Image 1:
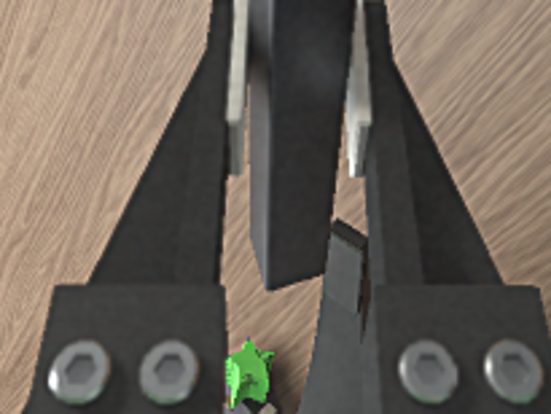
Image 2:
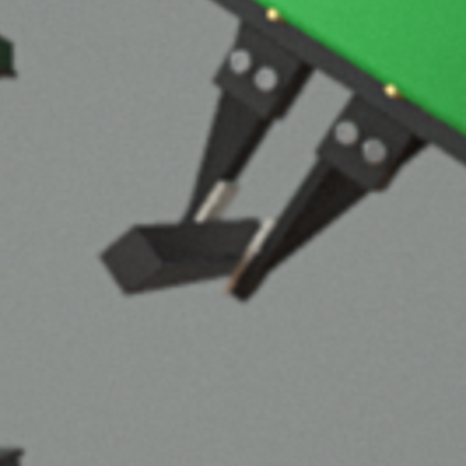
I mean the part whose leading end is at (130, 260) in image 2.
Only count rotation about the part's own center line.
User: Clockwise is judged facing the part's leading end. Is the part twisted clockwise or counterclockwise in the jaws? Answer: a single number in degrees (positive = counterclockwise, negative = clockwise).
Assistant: -18
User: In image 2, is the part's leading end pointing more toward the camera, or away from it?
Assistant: toward
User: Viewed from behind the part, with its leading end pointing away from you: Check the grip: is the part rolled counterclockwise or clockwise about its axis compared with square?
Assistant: counterclockwise
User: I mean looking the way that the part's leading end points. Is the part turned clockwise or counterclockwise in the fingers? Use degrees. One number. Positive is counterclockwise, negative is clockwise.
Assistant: 18
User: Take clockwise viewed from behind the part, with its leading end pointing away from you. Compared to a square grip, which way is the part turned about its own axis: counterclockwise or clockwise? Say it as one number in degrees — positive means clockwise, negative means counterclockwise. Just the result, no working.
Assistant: -18
